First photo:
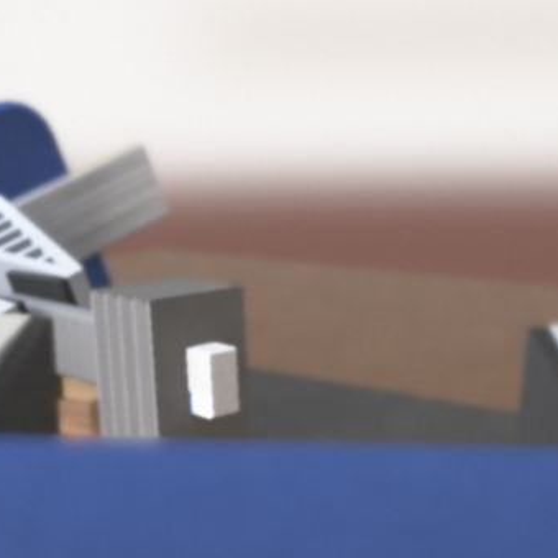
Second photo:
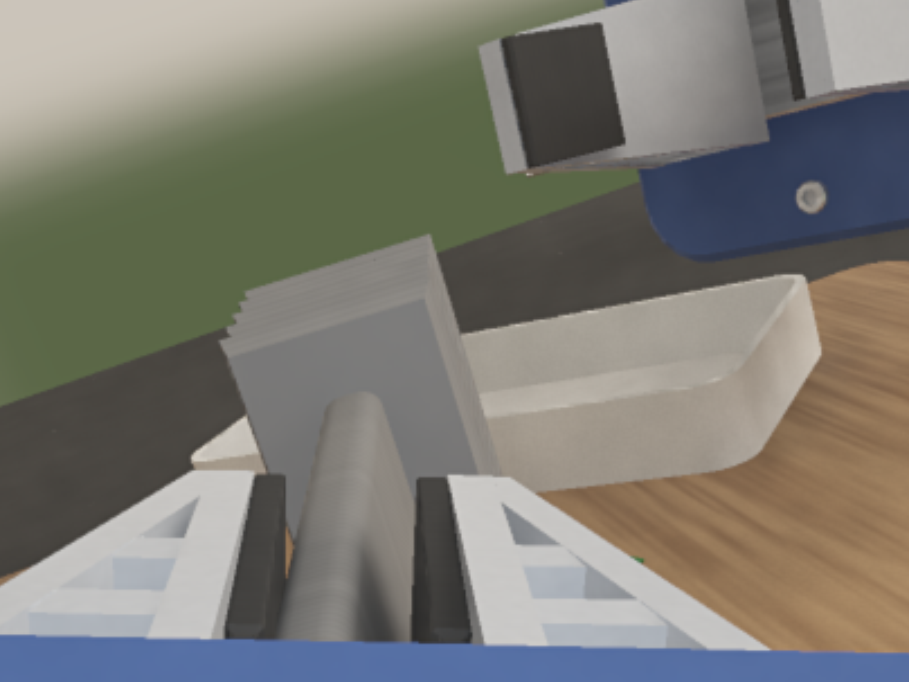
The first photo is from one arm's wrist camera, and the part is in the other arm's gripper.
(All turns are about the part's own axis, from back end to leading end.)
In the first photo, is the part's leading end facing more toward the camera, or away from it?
toward
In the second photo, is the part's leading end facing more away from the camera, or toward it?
away
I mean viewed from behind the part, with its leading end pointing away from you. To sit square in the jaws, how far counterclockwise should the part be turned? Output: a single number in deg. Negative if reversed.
-19
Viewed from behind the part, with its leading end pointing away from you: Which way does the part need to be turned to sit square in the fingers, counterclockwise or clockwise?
clockwise
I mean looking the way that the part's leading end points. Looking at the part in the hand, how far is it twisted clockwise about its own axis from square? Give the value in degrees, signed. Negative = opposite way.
-19
